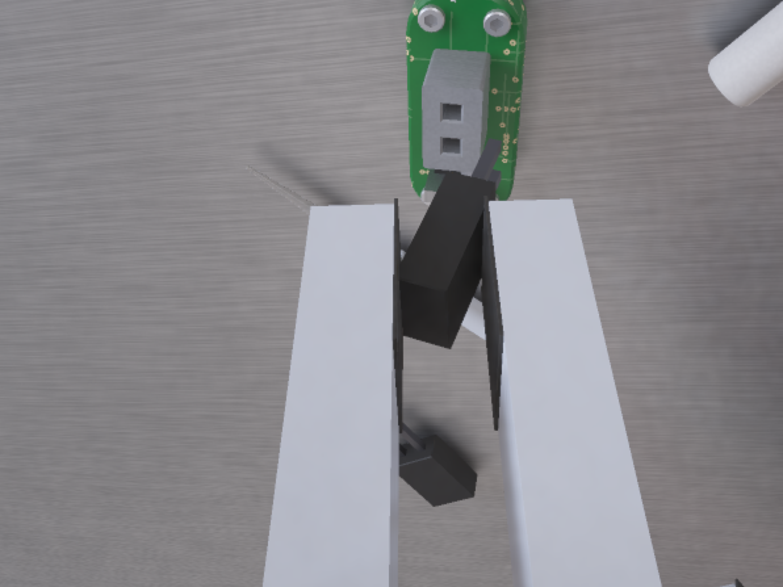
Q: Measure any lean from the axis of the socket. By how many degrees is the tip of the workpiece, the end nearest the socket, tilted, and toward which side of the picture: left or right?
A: 11° to the right
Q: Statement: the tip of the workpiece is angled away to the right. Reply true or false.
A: true
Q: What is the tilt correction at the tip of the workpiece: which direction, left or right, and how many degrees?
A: Left, 11°
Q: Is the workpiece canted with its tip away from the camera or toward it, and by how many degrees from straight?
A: Tip toward the camera, 11°
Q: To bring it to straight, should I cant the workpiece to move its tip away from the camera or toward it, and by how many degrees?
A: Tip away from the camera, 11°
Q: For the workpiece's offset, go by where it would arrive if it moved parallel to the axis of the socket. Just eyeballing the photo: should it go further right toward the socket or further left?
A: It should go further left.
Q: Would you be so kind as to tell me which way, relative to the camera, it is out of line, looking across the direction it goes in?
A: Toward the camera
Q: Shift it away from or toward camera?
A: Away
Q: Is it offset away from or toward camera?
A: Toward
